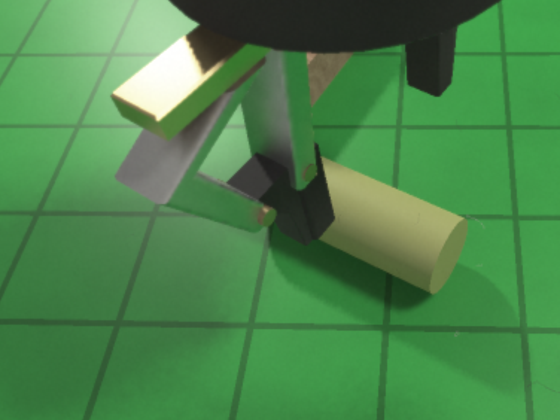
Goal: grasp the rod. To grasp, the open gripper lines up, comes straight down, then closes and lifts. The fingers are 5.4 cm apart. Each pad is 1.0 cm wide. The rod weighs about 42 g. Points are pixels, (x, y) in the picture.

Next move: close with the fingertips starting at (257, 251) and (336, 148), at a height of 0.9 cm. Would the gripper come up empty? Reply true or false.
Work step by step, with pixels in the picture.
Way in: clear.
The fingers overlap it by 1.9 cm from their tips.
Width at the pads: 2.7 cm
Once gripped, the pads press on it head-on.
Weight: about 42 g
Center of mass: (355, 213), 2.5 cm horizontally from the middle of where it's gripped
The pads can hold that.
Answer: false
